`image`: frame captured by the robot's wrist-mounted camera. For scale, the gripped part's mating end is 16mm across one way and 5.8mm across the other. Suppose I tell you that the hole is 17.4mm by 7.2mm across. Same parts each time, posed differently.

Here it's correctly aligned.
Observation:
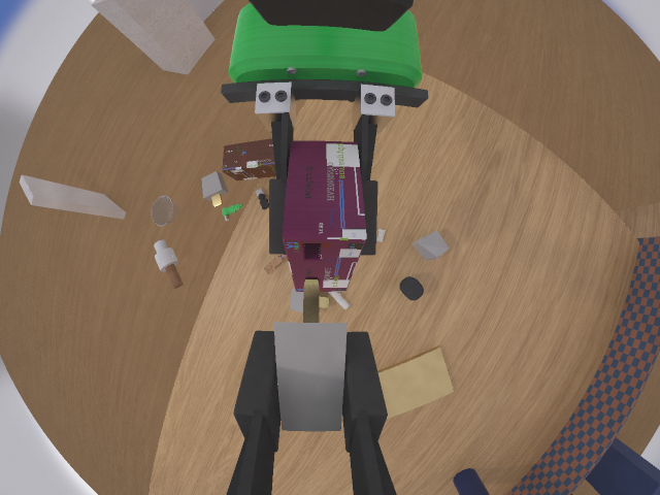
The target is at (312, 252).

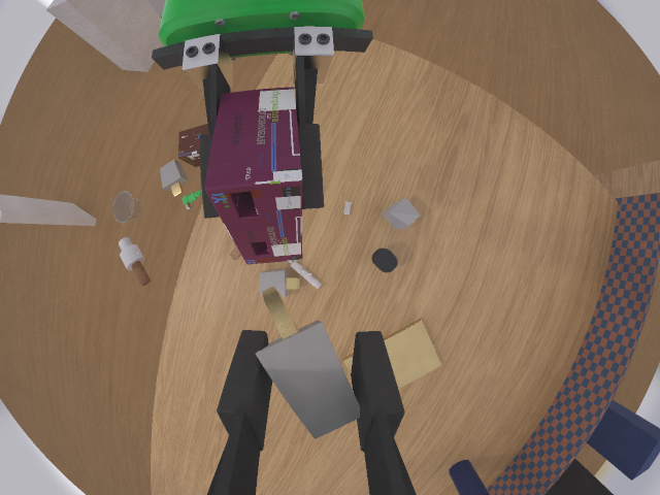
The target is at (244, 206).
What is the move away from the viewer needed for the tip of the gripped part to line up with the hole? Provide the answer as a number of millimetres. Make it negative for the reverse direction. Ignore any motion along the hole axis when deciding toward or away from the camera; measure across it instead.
-17

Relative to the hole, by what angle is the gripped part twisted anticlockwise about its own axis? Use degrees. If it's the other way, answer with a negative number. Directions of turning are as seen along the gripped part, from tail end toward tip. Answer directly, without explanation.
2.3

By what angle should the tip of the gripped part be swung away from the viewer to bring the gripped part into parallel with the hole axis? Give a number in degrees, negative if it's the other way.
4.2
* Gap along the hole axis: 27 mm

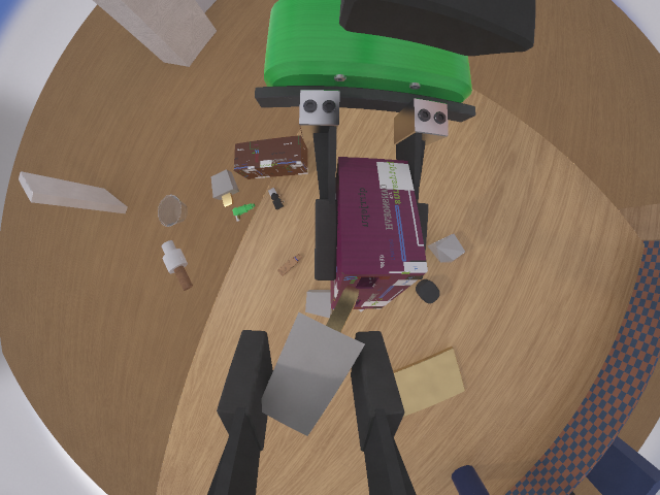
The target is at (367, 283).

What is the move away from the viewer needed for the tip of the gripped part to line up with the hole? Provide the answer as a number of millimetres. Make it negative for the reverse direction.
1

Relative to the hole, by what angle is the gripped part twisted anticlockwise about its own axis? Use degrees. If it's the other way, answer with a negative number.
4.1
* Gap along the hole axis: 3 mm

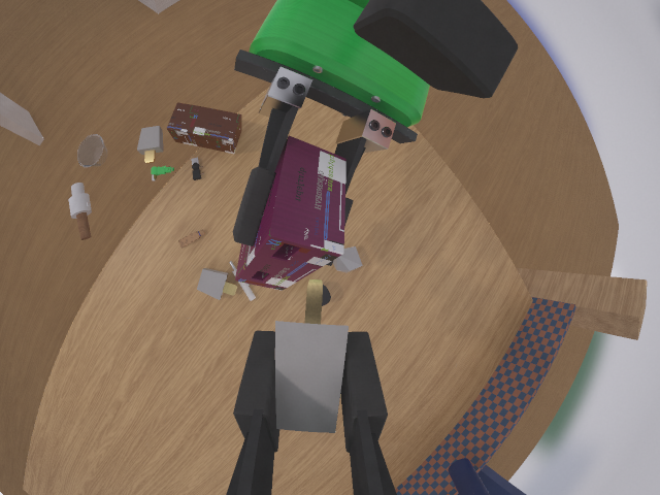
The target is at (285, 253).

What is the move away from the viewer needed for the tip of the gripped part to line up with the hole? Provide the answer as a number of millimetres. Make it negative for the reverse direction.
3

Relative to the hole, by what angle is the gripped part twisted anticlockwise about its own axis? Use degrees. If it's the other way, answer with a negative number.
26.4

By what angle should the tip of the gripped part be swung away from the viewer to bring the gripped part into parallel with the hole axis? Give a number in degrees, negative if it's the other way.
0.0
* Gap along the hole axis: 13 mm

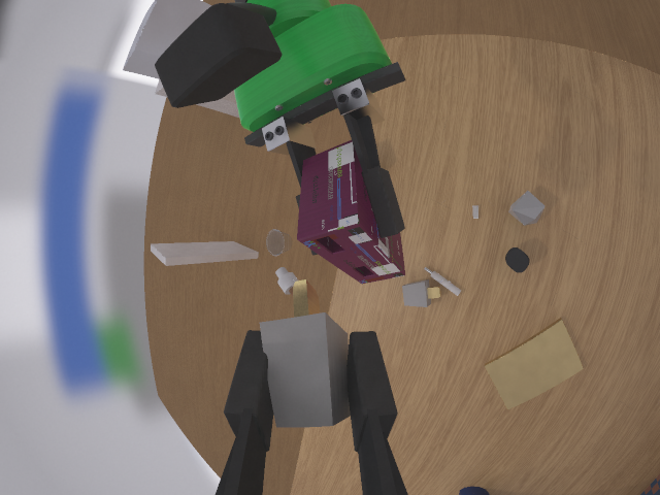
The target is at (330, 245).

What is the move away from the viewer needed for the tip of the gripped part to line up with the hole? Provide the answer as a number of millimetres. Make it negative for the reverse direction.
13

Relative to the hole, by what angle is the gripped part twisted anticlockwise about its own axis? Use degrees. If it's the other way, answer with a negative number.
-15.8

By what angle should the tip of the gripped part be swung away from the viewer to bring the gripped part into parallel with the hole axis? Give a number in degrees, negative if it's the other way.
-4.8
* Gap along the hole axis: 26 mm
